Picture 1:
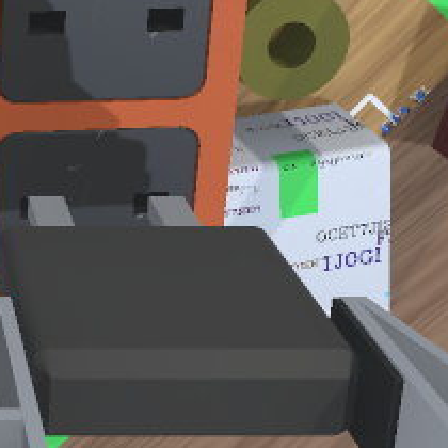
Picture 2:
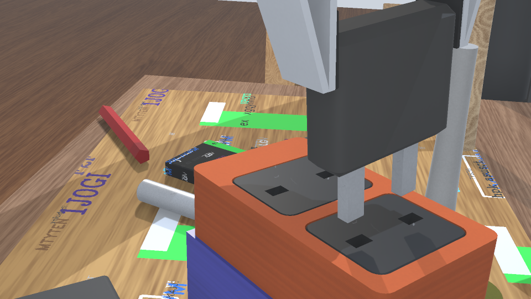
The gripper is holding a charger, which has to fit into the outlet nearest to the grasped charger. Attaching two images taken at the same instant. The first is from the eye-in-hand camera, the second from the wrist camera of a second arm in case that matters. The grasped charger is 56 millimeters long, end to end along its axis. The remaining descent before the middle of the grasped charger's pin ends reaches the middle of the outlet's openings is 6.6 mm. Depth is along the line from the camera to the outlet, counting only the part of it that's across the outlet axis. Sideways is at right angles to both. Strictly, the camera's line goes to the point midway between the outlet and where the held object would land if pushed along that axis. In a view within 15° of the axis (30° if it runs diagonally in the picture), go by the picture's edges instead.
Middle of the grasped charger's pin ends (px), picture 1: (104, 204)
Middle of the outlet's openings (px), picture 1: (94, 205)
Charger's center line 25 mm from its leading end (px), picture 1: (139, 279)
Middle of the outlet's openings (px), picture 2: (385, 229)
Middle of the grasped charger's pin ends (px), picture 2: (377, 204)
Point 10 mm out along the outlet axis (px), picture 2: (389, 199)
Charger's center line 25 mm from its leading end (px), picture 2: (380, 125)
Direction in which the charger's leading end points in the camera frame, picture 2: [0.05, 0.90, 0.43]
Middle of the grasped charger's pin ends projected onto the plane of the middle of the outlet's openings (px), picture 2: (375, 224)
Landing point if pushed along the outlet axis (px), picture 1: (94, 187)
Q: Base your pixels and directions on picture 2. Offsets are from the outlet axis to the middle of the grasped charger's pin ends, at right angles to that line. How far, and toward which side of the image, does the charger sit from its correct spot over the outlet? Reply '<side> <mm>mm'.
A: left 3.1mm
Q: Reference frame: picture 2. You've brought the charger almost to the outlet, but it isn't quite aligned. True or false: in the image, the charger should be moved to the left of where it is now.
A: False
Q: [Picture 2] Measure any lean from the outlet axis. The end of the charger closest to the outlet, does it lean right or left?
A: It leans right.
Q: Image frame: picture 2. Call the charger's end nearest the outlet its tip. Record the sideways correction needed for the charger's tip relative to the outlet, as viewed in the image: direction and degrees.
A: Left, 4°
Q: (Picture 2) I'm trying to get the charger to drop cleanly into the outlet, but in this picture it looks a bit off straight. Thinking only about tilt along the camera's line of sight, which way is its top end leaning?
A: Toward the camera
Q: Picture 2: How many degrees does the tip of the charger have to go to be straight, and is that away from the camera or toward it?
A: 3°, toward the camera
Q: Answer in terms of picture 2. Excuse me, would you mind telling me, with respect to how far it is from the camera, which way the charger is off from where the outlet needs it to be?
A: Too far from the camera
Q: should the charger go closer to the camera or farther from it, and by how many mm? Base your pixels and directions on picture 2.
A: closer to the camera, 2.2 mm
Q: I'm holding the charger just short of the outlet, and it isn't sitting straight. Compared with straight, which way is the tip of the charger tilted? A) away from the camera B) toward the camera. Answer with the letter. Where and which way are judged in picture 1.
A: A
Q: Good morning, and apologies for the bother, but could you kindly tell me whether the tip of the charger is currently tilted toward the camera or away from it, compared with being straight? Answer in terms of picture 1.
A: Away
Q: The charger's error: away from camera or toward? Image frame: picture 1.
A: Toward the camera.
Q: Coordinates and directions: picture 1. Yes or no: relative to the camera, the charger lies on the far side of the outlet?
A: No
